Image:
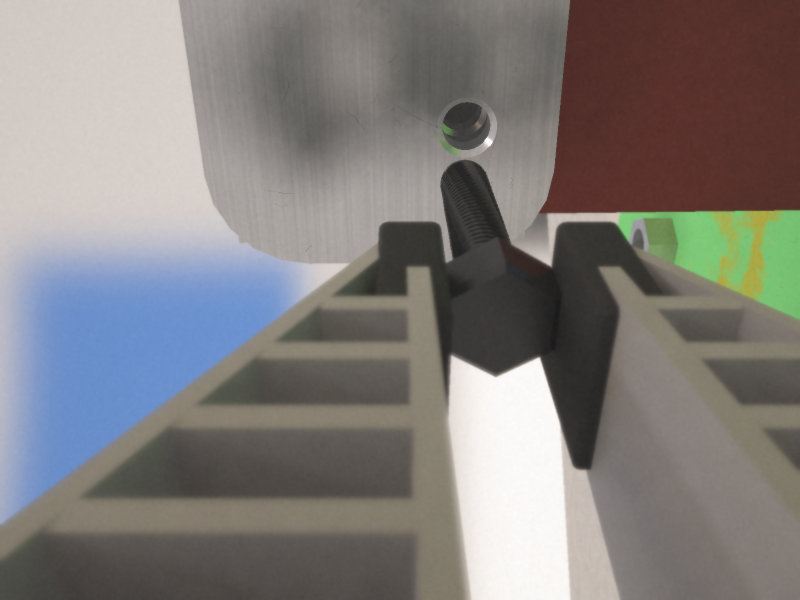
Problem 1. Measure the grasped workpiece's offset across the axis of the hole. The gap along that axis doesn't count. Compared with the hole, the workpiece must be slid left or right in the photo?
Right

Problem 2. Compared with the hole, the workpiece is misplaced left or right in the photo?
Left

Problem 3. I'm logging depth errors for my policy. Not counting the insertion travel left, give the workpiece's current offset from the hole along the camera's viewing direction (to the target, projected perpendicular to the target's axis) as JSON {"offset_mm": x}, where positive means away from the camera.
{"offset_mm": 1.8}

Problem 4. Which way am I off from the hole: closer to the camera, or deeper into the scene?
Deeper into the scene.

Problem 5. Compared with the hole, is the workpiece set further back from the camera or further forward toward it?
Further back
